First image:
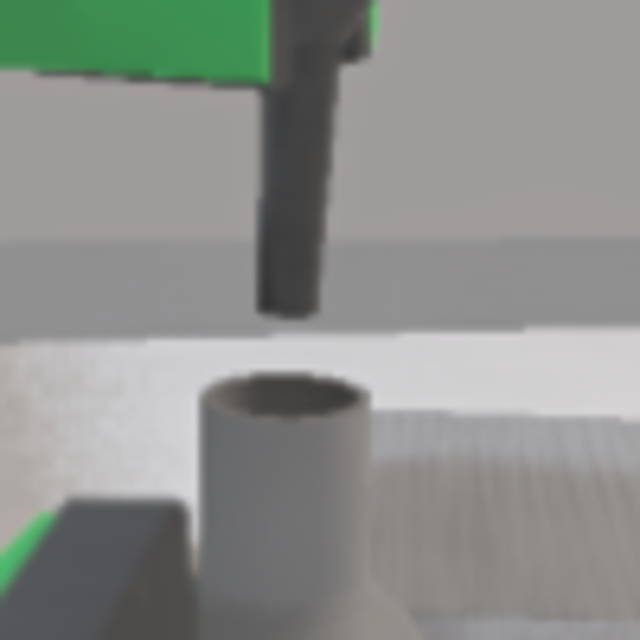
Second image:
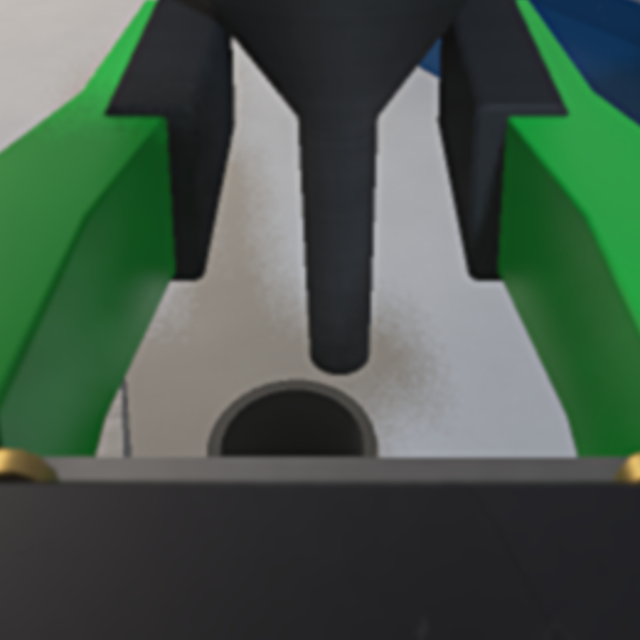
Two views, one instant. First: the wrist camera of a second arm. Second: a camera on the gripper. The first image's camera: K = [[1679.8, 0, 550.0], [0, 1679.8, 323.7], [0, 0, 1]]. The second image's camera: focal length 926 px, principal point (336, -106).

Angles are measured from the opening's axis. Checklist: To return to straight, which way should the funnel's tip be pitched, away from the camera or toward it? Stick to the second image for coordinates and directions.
The tip should be pitched 2° away from the camera.
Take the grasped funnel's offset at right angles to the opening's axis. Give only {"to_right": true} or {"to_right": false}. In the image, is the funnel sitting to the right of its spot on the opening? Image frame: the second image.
{"to_right": true}
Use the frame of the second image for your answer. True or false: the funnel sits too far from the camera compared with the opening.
True
